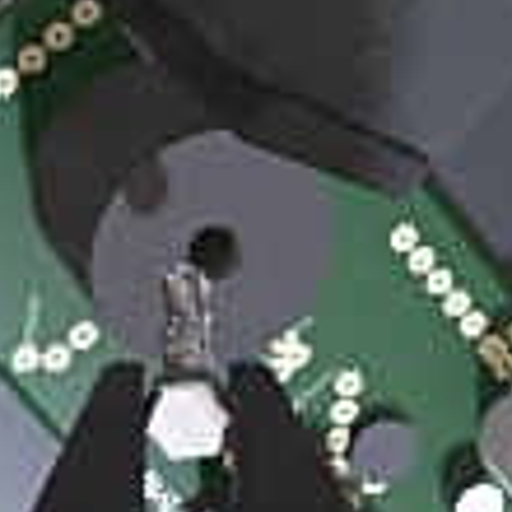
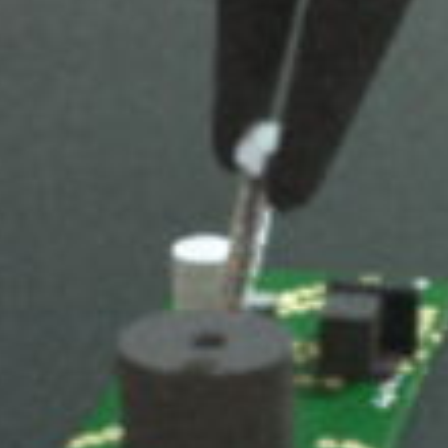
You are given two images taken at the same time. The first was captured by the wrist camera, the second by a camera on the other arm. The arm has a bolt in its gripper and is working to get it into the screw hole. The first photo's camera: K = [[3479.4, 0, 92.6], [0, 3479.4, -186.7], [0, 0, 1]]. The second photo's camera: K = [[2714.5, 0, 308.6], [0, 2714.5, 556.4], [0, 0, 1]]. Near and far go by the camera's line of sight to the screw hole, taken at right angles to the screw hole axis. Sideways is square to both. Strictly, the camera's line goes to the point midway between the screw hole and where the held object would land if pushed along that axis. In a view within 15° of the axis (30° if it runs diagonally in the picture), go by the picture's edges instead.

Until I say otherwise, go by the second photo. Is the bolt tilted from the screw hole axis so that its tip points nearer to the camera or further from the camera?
Further
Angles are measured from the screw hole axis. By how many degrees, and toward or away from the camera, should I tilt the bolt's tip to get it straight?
16 degrees, toward the camera.
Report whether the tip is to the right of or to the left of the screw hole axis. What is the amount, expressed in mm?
Right, 2.2 mm
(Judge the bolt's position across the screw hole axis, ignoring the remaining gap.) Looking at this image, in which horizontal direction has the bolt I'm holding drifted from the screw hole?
To the right.
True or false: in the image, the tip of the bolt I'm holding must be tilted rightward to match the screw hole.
True
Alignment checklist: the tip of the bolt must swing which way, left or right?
right
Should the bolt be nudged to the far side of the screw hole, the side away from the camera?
Yes
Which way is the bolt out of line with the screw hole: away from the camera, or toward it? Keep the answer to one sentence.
It is out of line toward the camera.
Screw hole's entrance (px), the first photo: (214,251)
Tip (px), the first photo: (183,285)
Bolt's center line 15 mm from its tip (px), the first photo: (187,394)
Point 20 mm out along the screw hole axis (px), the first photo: (335,393)
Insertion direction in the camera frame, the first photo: [-0.32, -0.30, 0.90]
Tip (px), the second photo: (230,307)
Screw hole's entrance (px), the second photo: (206,340)
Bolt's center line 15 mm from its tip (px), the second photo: (262,171)
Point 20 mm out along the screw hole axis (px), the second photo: (203,132)
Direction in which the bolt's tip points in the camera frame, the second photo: [-0.20, 0.73, 0.65]
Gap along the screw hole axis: 4.4 mm
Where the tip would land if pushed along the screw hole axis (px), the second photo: (230,351)
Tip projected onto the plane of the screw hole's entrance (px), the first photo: (159,256)
